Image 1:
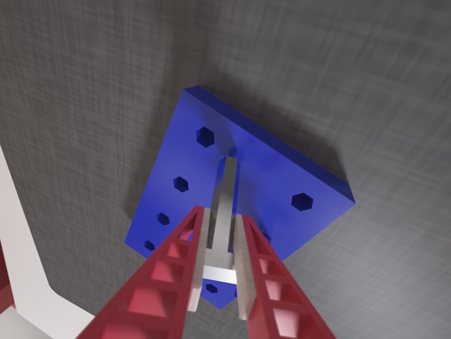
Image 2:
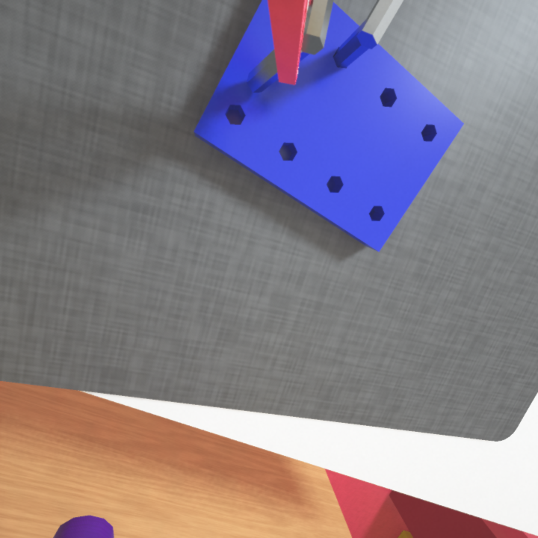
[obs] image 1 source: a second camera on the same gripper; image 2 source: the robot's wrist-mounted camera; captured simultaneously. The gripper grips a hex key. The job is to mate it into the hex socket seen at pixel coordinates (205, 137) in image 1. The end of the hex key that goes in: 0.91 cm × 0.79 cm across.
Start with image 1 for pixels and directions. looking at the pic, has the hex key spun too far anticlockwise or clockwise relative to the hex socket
anticlockwise
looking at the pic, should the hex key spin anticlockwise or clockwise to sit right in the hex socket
clockwise
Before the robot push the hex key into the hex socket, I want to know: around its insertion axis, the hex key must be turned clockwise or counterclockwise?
Clockwise
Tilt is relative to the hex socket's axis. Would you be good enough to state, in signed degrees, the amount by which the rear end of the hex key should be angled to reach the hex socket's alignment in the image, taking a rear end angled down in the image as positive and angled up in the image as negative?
-22°
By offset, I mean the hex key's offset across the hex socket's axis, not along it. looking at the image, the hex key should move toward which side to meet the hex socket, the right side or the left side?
the left side
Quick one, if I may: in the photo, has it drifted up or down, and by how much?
Down, 8.0 mm
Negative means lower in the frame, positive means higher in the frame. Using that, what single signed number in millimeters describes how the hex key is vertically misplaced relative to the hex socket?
-8.0 mm
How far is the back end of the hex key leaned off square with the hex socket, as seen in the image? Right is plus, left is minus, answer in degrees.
11°
